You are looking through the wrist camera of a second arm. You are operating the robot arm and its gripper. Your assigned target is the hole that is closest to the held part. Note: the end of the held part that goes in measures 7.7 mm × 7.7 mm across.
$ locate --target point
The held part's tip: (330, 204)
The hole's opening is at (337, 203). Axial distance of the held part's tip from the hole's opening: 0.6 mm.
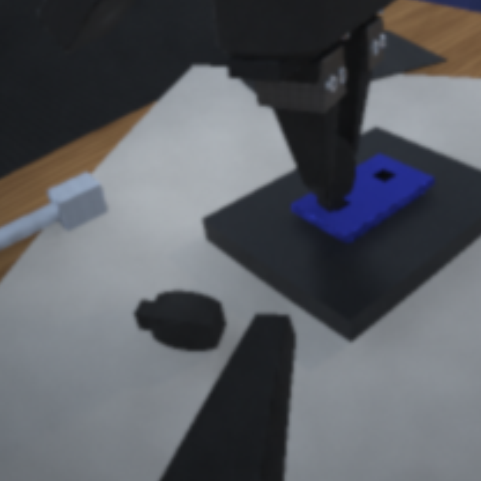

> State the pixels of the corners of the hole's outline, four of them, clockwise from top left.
(323, 204), (337, 195), (351, 203), (337, 211)

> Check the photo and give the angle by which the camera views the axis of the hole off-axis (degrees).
55

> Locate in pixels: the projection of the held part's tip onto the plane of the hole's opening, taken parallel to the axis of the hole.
(330, 206)

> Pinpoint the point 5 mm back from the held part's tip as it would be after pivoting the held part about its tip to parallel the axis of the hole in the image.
(329, 194)

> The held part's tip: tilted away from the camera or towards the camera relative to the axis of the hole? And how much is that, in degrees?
Hard to tell from this view: probably between 24 degrees towards and 11 degrees away. I'd look again from closer, or from another side.

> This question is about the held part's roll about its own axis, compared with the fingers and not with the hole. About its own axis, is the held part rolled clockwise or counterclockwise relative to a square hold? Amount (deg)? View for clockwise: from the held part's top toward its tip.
Hard to tell from this view: probably between 71 degrees clockwise and 22 degrees clockwise. I'd look again from closer, or from another side.

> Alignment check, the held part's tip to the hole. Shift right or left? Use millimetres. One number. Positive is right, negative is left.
2.8

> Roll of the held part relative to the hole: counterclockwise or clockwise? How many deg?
Unclear from this view: probably between 30 degrees clockwise and 19 degrees counterclockwise. A closer look or another angle would help.
